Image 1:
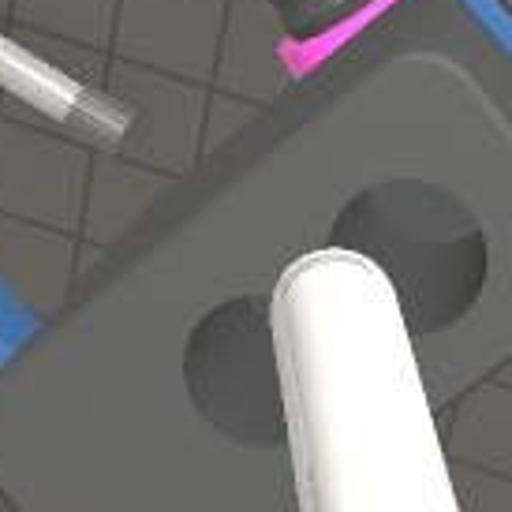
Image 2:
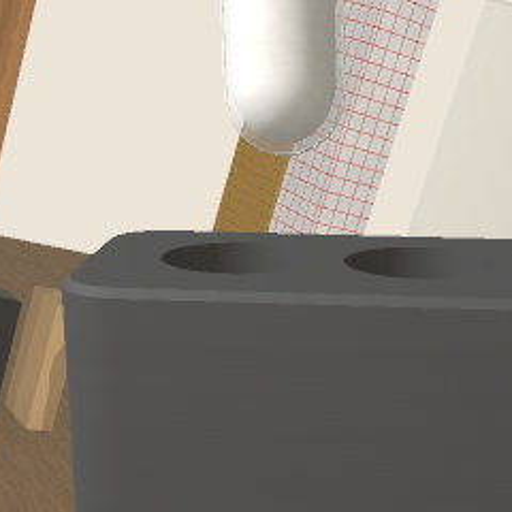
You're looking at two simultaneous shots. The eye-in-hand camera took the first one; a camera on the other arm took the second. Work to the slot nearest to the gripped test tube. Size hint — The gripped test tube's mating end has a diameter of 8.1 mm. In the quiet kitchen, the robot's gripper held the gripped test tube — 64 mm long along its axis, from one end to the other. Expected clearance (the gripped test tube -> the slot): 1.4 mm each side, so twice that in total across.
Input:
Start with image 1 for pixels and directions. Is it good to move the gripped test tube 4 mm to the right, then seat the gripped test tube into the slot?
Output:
Not yet. Swing the gripped test tube's rear end 11° to the left and 8° toward the top of the picture, pivoting on its tip. Then make that move, and slide it straight in.
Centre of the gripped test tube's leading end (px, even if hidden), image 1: (328, 289)
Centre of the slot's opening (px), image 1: (406, 258)
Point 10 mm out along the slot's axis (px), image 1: (393, 294)
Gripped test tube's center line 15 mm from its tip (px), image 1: (350, 385)
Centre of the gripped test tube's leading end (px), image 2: (287, 154)
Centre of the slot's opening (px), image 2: (237, 257)
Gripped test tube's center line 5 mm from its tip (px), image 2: (284, 76)
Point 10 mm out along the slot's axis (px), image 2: (236, 109)
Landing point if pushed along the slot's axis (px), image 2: (286, 265)
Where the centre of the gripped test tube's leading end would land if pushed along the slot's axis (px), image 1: (341, 263)
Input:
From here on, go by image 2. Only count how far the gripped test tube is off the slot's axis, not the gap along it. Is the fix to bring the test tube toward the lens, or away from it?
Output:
Away from the lens, 3 mm.
